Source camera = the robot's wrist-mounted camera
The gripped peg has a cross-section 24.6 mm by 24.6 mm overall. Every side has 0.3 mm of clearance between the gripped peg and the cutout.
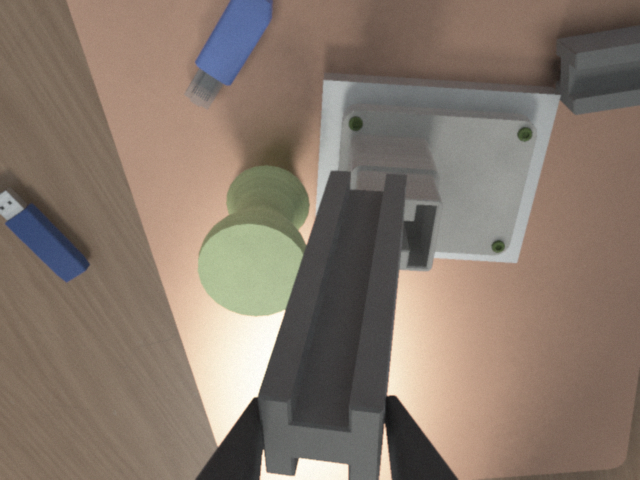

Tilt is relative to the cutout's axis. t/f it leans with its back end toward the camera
false
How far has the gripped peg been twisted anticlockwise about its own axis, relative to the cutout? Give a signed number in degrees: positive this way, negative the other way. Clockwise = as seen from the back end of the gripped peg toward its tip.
+4
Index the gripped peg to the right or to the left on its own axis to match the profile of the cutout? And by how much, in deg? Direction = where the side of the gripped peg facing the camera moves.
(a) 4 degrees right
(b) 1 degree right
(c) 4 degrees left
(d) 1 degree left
a
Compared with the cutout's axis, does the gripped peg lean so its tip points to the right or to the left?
Right
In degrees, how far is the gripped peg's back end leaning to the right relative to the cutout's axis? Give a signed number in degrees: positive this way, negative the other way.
-8
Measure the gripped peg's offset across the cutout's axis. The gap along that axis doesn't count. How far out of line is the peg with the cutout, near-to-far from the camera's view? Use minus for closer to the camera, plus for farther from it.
-16.3 mm
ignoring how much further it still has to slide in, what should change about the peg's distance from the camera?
make it farther
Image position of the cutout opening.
[396, 235]
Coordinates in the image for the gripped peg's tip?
[367, 204]
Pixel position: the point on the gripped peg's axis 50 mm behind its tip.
[349, 298]
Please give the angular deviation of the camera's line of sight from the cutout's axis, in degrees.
30 degrees
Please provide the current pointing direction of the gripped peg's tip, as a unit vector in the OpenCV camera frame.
[0.16, -0.55, 0.82]
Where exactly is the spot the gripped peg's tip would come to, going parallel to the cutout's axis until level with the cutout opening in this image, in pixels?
[367, 198]
